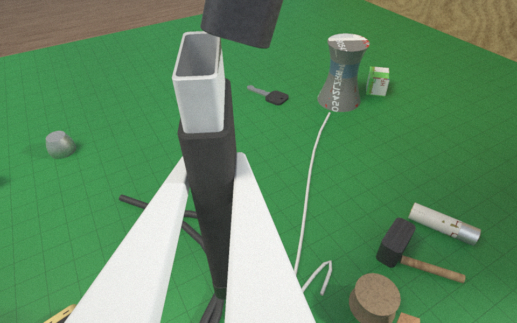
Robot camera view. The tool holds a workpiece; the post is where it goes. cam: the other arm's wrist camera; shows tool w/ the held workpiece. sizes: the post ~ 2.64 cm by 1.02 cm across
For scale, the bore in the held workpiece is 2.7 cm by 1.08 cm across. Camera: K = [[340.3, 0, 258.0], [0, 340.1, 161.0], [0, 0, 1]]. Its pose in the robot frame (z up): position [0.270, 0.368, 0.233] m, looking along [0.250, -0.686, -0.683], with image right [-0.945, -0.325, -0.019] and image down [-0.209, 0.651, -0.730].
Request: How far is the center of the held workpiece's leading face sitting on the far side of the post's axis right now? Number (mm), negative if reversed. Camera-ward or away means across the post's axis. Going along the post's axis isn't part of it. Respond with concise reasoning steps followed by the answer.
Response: Leading end at (234, 27), post at (198, 52)
Gap along the axis ≈ 5.1 mm
Pushed straight on, it lands at (235, 47)
Its miss has a component of 2.3 px away from the camera
Scale that way ≈ 1.76 px/mm
Offset = 2.3 / 1.76 = 1.3 mm
=> 1.3
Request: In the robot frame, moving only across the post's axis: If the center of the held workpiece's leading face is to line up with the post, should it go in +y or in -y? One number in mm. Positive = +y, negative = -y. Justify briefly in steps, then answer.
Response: Move right ≈ -9.5 mm, along [-0.89, -0.45, 0.00]
Move away from the camera ≈ -1.3 mm, along [0.45, -0.89, 0.01]
y: -9.5 × -0.45 + -1.3 × -0.89 = 5.4 mm
=> 5.4
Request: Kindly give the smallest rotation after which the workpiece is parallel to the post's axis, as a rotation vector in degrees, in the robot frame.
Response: [-18, 12, 0]
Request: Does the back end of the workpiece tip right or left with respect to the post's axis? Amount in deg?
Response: Right, 19°
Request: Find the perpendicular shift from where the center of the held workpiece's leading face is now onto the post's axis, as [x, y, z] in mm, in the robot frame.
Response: [7.9, 5.5, 0.0]
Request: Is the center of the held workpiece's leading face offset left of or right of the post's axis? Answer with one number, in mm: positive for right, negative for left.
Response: 9.5
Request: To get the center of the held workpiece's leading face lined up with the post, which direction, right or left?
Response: Left
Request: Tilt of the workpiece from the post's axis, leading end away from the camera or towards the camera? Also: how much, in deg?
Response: Towards, 11°
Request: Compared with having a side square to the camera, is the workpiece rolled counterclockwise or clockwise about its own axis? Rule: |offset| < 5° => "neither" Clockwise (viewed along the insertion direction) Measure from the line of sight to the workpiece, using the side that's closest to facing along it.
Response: neither
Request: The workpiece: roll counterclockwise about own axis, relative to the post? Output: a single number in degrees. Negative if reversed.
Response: 0
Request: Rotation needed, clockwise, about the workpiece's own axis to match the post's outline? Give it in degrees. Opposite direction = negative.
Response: 0
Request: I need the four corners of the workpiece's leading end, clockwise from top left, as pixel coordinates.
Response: (206, 9), (259, 25), (271, 52), (198, 31)
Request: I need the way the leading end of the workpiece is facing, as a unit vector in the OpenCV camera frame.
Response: [-0.28, 0.83, 0.48]
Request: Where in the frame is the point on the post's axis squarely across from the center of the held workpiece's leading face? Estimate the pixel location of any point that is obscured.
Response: (195, 33)
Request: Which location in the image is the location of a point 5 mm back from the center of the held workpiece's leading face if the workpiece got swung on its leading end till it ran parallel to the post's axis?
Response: (232, 6)
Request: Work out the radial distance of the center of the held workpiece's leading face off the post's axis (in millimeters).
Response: 9.6 mm
